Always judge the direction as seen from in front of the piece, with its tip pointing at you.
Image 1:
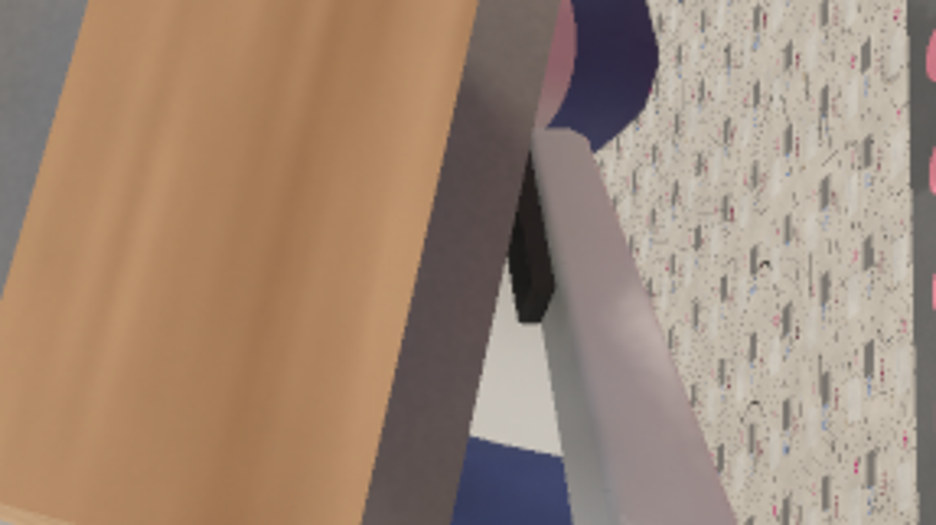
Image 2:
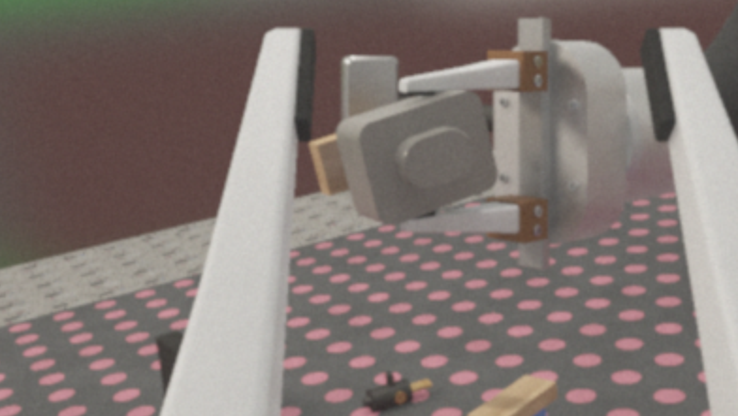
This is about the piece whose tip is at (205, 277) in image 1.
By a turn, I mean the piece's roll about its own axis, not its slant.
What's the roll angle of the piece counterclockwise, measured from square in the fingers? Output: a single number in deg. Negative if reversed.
15
